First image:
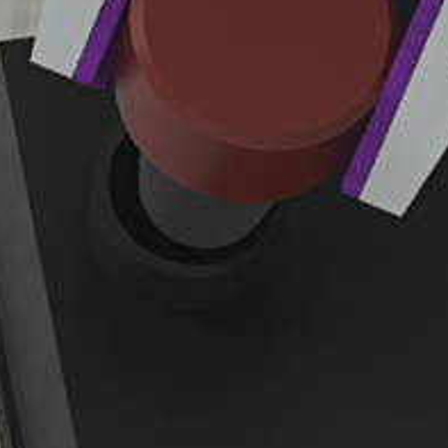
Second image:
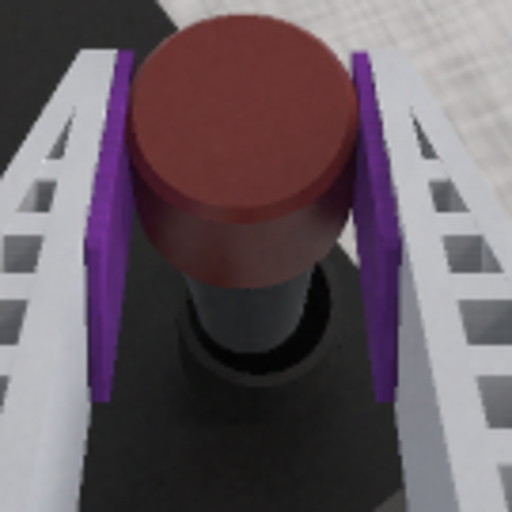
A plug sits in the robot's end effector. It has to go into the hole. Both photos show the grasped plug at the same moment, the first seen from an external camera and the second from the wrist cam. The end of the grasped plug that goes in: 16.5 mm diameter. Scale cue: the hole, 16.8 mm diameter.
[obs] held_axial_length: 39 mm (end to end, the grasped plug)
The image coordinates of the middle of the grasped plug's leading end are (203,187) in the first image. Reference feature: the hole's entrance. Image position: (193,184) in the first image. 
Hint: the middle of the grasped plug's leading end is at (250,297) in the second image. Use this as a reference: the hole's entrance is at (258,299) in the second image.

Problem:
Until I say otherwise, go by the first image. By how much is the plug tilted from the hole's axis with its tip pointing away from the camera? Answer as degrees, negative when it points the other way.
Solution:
0.1
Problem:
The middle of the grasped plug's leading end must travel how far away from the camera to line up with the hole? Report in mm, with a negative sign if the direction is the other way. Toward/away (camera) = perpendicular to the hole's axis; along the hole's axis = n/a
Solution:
0.2
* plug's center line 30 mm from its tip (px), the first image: (250,62)
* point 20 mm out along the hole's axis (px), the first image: (217,101)
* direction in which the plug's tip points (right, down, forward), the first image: [-0.06, 0.35, 0.94]
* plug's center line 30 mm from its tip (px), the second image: (243,154)
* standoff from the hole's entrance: 0.3 mm
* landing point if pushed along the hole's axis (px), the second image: (250,298)
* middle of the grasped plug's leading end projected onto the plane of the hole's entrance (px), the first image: (202,189)
